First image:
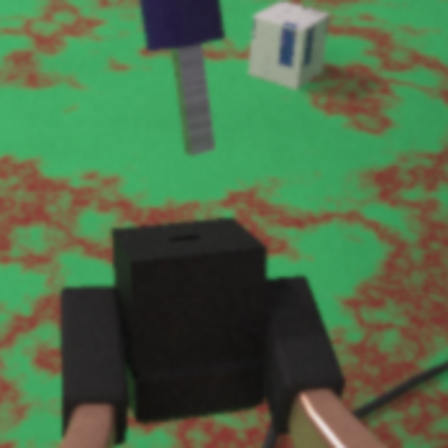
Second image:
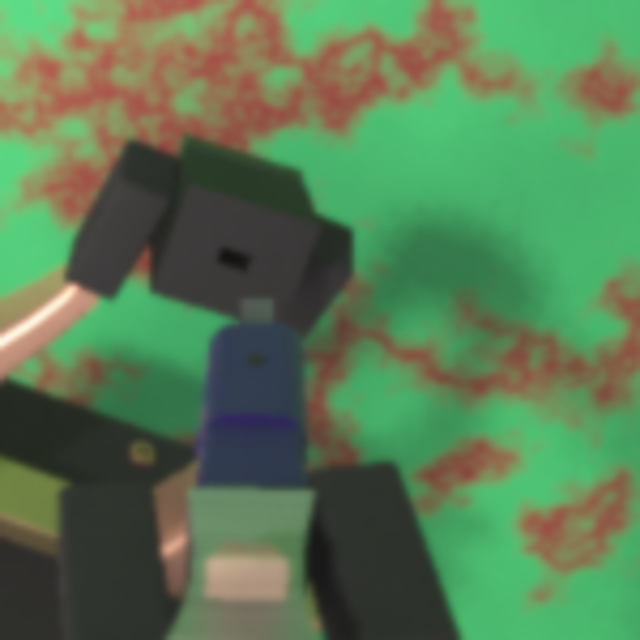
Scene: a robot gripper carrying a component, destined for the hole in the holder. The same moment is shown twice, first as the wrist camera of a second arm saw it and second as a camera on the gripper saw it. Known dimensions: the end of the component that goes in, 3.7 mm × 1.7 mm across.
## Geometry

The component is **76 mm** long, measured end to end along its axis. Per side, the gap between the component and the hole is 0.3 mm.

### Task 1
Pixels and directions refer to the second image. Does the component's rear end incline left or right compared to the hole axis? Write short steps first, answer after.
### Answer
Tip at x=257, y=304
50 mm back along its center line: x=249, y=519
If it were straight, that would be at x=299, y=535
The difference has a component of 47.0 px left
At about 11.72 px/mm, that's 47.0 / 11.72 = 4.0 mm
Its rear end leans asin(4.0 / 50) = 5° that way, so its tip points right
Answer: Left
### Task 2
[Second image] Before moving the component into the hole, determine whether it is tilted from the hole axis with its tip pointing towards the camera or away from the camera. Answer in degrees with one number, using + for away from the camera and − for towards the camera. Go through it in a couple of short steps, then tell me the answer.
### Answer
Tip at x=257, y=304
50 mm back along its center line: x=249, y=519
If it were straight, that would be at x=299, y=535
The difference has a component of 23.0 px towards the camera
At about 9.64 px/mm, that's 23.0 / 9.64 = 2.4 mm
Its rear end leans asin(2.4 / 50) = 3° that way, so its tip points away from the camera
Answer: +3
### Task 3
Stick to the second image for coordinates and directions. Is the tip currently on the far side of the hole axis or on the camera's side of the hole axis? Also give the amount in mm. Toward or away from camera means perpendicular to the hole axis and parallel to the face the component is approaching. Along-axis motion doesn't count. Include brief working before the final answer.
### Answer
The second image: tip at x=257, y=304, hole at x=235, y=260
The first image: tip at x=200, y=152, hole at x=185, y=237
Let g be the gap along the axis, d the offset away from the second image's camera, and s the offset to the right in the second image
s ≈ 1.7 mm
In the second image it looks 5.7 mm out along the axis: 0.37 g + 0.93 d - 0.01 s = 5.7
In the first image it looks 11.0 mm out along the axis: 0.96 g - 0.21 d + 0.2 s = 11.0
Solving: g = 11.5 mm, d = 1.6 mm
Answer: Far side, 1.6 mm
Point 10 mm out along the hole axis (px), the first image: x=183, y=164
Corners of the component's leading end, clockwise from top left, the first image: x=184, y=154, x=208, y=148, x=215, y=149, x=192, y=156
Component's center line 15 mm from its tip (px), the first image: x=185, y=38
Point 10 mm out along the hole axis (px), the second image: x=240, y=290
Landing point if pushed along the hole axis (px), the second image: x=250, y=268
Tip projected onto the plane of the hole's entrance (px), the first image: x=202, y=236
